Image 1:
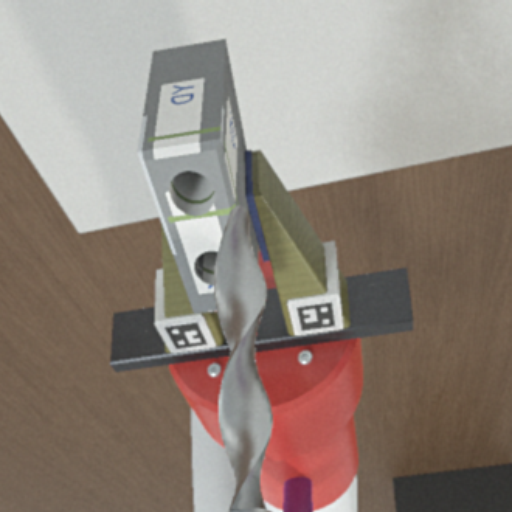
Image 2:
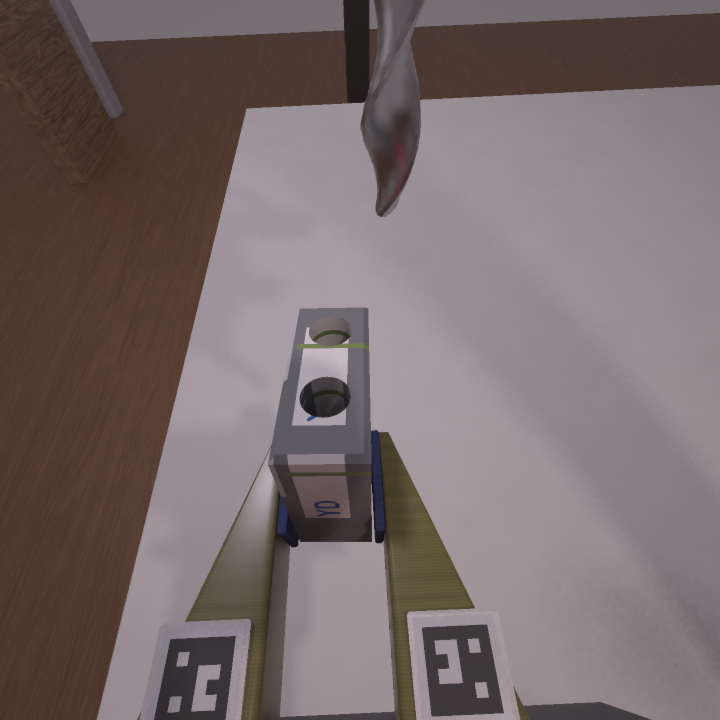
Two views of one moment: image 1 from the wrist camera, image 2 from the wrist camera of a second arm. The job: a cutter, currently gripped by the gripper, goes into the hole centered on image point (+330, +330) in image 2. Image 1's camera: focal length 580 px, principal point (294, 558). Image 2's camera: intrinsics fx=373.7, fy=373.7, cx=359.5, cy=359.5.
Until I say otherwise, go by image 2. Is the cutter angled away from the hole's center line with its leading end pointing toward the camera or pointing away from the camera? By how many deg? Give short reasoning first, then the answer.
If it were straight, the cutter would be seen about 67° from end-on
It's seen about 48° from end-on
Its tail end leans 67 - 48 = 19° toward the camera, so its leading end points away from the camera
Final answer: Away, 19 deg
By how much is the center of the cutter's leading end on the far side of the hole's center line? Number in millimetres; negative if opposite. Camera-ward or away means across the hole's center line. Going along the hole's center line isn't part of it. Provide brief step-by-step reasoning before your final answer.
Image 2: leading end at (387, 199), hole at (330, 330)
Image 1: leading end at (237, 224), hole at (192, 194)
Let g be the gap along the axis, d the offset away from image 2's camera, and s the offset to the right in image 2
s ≈ 13.7 mm
In image 2 it looks 25.5 mm out along the axis: 0.74 g + 0.66 d - 0.07 s = 25.5
In image 1 it looks 3.3 mm out along the axis: 0.54 g - 0.78 d - 0.32 s = 3.3
Solving: g = 27.5 mm, d = 9.2 mm
Final answer: +9.2
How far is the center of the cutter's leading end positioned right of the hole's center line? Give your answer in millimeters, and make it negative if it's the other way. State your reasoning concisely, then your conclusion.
Leading end at (387, 199), hole at (330, 330)
Gap along the axis ≈ 27.3 mm
Pushed straight in, it lands at (384, 304)
Its miss has a component of 54.7 px right
Scale that way ≈ 4.0 px/mm
Offset = 54.7 / 4.0 = 13.7 mm
Final answer: +13.7
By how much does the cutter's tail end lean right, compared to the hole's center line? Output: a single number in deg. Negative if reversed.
-1
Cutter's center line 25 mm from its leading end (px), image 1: (242, 344)
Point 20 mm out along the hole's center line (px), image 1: (187, 252)
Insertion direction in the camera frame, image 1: [-0.02, -0.90, 0.43]
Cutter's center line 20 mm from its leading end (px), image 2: (391, 95)
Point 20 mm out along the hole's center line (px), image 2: (322, 257)
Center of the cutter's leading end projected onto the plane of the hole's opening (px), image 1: (240, 141)
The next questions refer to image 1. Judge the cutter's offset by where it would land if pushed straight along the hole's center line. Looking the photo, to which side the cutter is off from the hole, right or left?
Right
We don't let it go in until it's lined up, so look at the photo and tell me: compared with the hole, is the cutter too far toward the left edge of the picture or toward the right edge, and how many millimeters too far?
Toward the right edge, 9.9 mm
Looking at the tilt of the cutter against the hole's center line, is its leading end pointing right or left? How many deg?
Left, 5 deg
